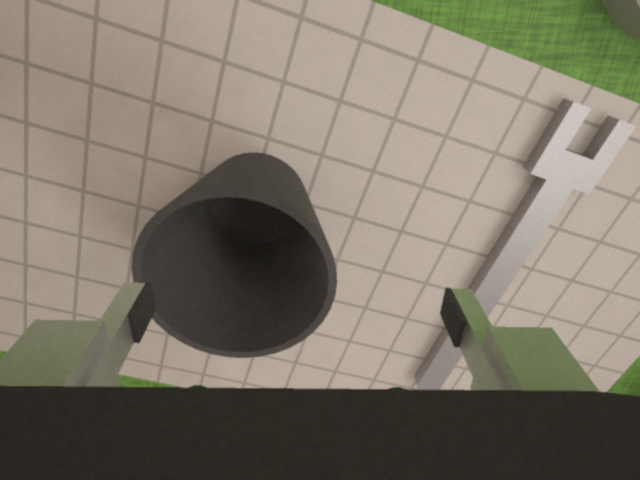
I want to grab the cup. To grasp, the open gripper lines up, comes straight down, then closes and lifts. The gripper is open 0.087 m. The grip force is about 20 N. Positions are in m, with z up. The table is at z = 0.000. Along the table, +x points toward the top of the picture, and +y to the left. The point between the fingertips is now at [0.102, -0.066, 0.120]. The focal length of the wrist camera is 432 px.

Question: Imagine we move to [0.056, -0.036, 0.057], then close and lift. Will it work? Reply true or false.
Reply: true

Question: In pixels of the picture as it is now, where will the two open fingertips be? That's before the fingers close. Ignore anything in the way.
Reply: [148, 295] and [330, 298]

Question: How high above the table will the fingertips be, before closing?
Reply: 0.057 m

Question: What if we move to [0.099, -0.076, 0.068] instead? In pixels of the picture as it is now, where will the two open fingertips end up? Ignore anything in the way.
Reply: [218, 224] and [429, 229]

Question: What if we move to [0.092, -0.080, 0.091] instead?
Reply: [220, 270] and [452, 275]
